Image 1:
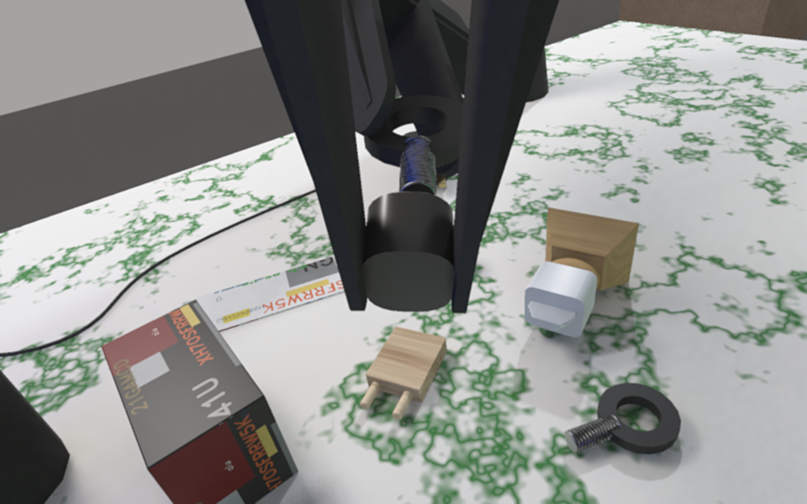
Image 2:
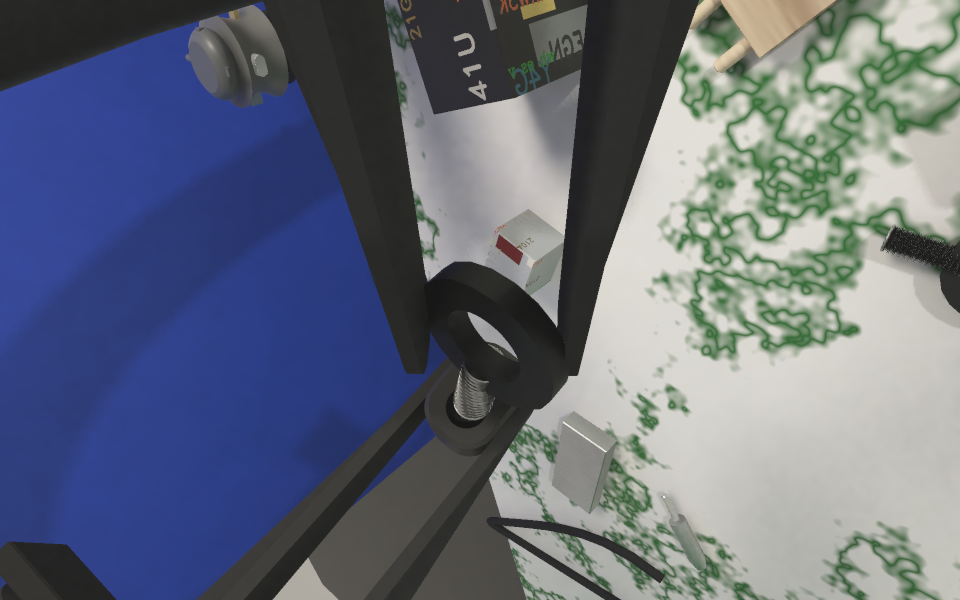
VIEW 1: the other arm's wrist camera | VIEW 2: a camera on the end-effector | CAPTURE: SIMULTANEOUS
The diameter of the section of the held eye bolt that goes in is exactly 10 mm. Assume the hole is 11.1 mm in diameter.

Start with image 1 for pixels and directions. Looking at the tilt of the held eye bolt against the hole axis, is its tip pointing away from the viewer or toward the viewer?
toward

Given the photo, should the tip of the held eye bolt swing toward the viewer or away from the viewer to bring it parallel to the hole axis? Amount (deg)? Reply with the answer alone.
away, 13°

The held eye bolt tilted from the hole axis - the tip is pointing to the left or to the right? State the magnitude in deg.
right, 1°

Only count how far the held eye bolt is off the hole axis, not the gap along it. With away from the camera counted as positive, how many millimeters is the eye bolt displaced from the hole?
1 mm

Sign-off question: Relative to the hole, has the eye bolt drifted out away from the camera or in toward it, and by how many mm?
Out away from the camera, 1 mm
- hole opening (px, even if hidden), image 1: (412, 214)
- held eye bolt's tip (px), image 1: (417, 197)
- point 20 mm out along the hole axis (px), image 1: (414, 155)
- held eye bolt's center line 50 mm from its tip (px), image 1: (418, 105)
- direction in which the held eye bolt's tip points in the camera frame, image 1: [-0.03, 0.69, -0.73]
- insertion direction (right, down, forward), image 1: [-0.04, 0.84, -0.55]
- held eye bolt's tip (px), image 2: (472, 402)
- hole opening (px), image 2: (466, 407)
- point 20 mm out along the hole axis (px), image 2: (464, 390)
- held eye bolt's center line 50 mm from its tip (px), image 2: (504, 297)
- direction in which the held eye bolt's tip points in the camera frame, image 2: [-0.13, 0.53, 0.84]
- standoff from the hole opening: 6 mm
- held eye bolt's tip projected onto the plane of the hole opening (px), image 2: (472, 407)
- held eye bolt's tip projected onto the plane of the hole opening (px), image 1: (417, 216)

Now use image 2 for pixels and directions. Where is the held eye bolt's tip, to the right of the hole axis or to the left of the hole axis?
right

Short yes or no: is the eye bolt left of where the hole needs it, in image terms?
No
